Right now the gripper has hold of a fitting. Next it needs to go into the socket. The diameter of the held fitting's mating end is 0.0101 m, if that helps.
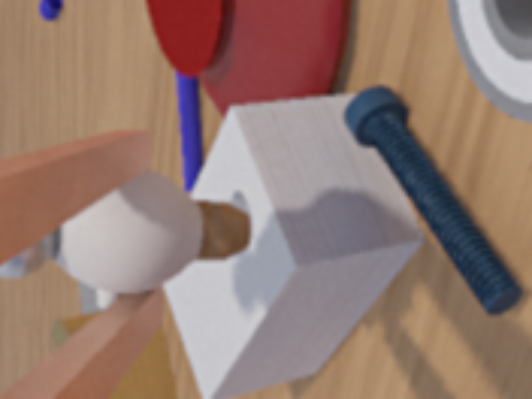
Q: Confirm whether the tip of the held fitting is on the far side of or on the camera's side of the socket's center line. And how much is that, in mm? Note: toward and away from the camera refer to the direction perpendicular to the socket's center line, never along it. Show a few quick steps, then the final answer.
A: Leading end at (245, 231), socket at (240, 218)
Gap along the axis ≈ 15.1 mm
Pushed straight in, it lands at (326, 216)
Its miss has a component of 83.8 px towards the camera
Scale that way ≈ 2.2 px/mm
Offset = 83.8 / 2.2 = 38.1 mm
=> camera's side, 38.1 mm
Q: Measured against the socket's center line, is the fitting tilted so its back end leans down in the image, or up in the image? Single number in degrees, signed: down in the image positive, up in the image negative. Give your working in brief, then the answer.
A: Leading end at (245, 231)
20 mm back along its center line: (121, 230)
If it were straight, that would be at (124, 253)
The difference has a component of 23.9 px up in the image
At about 6.39 px/mm, that's 23.9 / 6.39 = 3.7 mm
Its back end leans asin(3.7 / 20) = 11° that way, so its leading end points down in the image
=> -11
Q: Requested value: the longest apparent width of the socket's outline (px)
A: 55 px
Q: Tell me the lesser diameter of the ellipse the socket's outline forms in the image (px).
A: 22 px
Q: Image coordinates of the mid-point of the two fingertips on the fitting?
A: (146, 223)
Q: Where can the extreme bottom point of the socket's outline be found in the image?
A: (245, 245)
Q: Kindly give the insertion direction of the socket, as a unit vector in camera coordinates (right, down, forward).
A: [0.77, -0.14, 0.62]
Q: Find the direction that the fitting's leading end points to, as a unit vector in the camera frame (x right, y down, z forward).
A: [0.82, 0.04, 0.57]
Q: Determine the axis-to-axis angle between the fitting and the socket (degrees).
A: 11°
